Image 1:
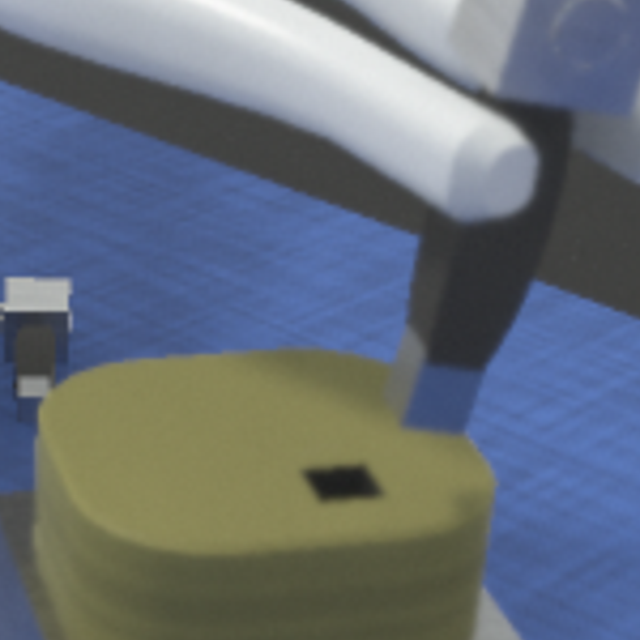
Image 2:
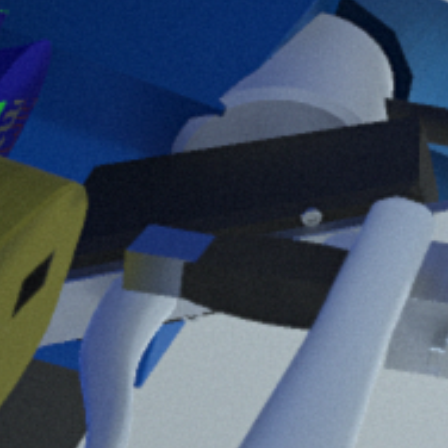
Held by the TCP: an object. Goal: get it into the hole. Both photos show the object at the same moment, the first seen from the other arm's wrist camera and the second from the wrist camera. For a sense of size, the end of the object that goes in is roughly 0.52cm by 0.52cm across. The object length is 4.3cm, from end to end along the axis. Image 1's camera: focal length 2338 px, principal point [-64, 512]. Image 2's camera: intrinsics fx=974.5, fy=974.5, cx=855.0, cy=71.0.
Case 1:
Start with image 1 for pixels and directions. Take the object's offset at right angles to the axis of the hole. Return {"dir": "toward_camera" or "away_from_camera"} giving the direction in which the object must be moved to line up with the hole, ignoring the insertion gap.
{"dir": "away_from_camera"}
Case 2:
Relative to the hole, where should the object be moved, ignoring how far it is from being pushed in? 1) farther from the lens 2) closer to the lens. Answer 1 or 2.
1
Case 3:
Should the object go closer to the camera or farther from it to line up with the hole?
Farther
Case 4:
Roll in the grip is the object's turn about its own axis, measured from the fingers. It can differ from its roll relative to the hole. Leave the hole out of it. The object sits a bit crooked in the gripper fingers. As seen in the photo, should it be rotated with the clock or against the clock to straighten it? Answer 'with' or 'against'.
against
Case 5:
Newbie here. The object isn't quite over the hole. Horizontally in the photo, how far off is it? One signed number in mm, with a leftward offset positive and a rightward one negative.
-6 mm
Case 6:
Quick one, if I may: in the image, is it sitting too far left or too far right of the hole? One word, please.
right
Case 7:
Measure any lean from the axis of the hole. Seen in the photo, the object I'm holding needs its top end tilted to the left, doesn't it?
Yes
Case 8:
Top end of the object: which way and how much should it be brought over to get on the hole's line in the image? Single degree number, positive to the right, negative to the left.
-10.7°
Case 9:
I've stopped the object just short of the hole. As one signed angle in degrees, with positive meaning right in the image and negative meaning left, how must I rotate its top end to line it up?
-10.7°
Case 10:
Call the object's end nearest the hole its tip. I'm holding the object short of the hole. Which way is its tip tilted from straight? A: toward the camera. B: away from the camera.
A
